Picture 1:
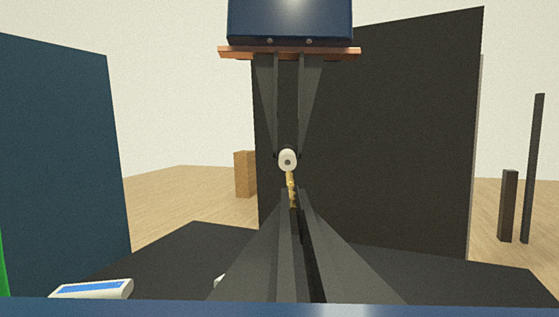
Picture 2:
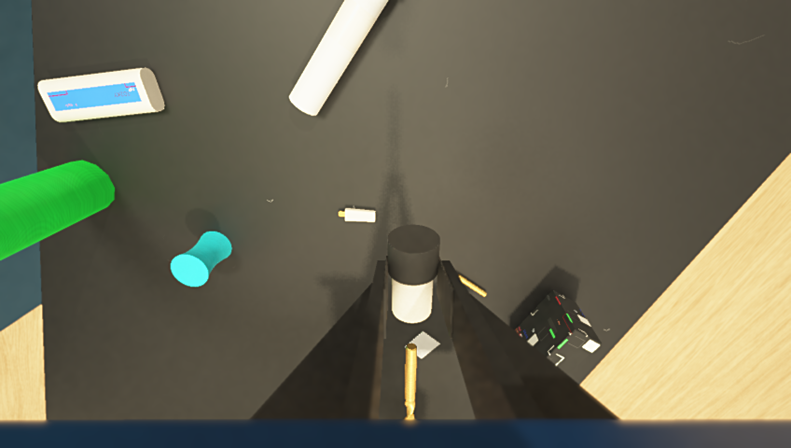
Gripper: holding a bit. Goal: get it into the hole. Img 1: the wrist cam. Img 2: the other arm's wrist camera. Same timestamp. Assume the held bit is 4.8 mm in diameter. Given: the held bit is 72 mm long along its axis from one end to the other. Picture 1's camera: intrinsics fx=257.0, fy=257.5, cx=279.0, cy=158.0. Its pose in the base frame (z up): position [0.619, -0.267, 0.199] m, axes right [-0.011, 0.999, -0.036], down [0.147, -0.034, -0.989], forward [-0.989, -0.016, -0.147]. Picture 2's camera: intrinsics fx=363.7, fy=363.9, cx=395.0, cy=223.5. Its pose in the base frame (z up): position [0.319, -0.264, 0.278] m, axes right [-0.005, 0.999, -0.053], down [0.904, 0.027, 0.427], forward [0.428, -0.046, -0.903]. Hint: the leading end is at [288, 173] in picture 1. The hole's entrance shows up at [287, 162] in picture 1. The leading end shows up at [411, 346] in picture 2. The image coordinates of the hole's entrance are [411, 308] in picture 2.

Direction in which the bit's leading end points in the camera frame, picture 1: [0.01, -0.17, 0.99]
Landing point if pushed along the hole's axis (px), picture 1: [288, 164]
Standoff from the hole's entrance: 24 mm

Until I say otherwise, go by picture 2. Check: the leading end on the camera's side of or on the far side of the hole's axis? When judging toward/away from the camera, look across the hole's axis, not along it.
Far side

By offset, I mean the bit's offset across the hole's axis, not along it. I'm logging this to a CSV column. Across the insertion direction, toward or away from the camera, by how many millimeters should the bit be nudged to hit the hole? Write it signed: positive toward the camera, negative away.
2
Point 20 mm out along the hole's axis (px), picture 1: [288, 169]

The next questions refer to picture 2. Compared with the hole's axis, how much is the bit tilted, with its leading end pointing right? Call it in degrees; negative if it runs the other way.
0
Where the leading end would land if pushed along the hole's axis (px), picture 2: [412, 305]
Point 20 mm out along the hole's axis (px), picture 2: [410, 343]

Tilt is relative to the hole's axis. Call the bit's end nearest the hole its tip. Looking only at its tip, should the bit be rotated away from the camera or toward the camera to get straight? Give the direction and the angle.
Toward the camera, 5°

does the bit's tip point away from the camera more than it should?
yes
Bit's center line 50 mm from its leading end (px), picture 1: [291, 194]
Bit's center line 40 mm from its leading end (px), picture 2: [409, 408]
